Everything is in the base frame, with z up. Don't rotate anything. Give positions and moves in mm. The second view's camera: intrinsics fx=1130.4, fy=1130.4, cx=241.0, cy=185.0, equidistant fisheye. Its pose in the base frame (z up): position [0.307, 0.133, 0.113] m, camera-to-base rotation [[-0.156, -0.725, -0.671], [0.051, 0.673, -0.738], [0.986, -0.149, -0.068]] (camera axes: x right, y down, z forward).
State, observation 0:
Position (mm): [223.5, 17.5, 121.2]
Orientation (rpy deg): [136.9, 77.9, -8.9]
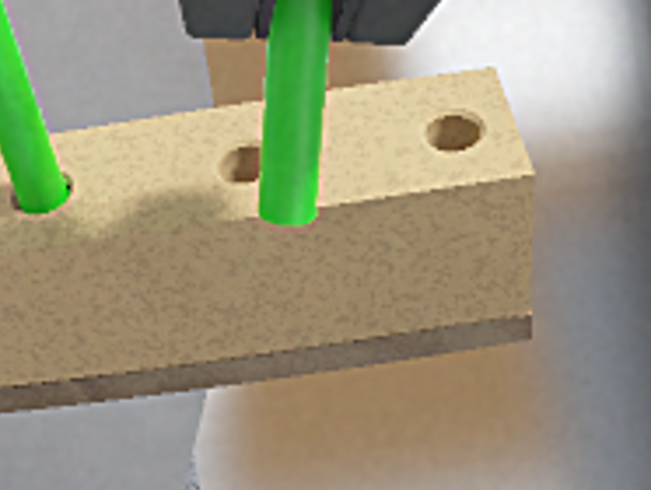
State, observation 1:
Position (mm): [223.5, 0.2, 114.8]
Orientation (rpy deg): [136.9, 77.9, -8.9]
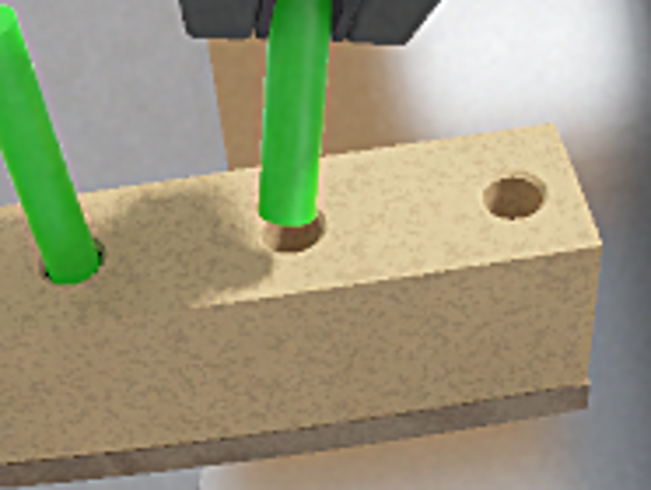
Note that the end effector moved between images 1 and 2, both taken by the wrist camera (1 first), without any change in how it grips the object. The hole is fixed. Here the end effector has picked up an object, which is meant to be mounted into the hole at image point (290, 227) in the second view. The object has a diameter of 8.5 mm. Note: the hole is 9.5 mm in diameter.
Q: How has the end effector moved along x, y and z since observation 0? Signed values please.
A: [0.0, -17.3, -6.4]
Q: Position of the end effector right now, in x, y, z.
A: [223.5, 0.2, 114.8]
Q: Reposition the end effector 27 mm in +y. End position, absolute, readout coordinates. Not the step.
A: [223.5, 27.2, 114.8]
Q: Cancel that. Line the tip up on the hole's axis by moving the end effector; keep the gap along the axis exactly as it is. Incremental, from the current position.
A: [0.0, -6.6, -0.1]
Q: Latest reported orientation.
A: [136.9, 77.9, -8.9]
